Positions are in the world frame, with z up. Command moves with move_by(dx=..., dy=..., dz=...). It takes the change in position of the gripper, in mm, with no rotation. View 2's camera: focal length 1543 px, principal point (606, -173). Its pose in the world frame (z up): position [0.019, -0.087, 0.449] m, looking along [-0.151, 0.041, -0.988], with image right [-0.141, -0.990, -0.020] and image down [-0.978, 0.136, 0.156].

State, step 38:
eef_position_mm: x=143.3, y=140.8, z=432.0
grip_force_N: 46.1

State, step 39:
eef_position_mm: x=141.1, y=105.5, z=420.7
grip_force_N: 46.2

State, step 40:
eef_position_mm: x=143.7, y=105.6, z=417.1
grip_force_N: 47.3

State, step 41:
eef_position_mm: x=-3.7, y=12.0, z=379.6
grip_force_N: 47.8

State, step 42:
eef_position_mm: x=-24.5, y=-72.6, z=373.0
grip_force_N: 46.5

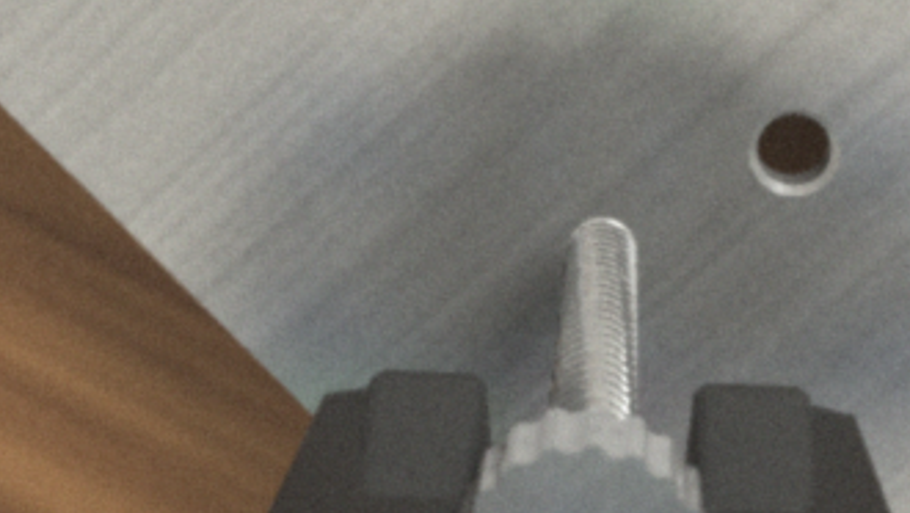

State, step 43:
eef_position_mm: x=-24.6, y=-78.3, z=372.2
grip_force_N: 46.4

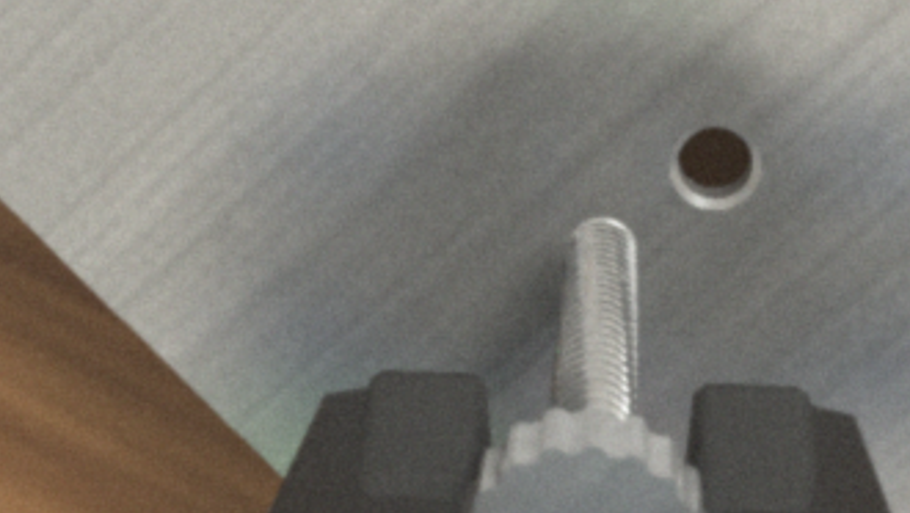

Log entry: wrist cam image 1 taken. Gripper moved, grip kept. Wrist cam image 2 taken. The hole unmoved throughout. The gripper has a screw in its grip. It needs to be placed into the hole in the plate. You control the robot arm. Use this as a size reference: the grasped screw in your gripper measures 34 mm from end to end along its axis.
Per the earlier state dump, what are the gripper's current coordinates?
x=-24.6, y=-78.3, z=372.2

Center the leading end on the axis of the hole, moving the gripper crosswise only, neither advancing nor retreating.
move_by(dx=3.3, dy=-8.5, dz=0.0)

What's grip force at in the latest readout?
46.4 N
